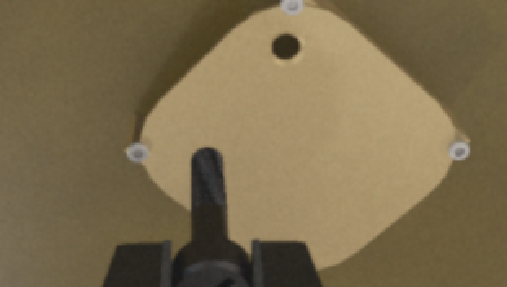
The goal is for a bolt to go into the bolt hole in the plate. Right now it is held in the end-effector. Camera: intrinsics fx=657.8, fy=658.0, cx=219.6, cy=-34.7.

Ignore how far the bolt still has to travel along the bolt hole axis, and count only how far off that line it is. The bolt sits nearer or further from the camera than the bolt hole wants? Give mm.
Nearer, 4.5 mm.
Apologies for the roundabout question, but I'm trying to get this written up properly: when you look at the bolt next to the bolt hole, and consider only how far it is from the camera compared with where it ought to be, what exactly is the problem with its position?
It's too close to the camera
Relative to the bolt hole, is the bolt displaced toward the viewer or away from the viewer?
Toward the viewer
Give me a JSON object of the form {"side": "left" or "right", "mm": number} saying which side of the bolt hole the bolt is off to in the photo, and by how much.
{"side": "left", "mm": 19.4}
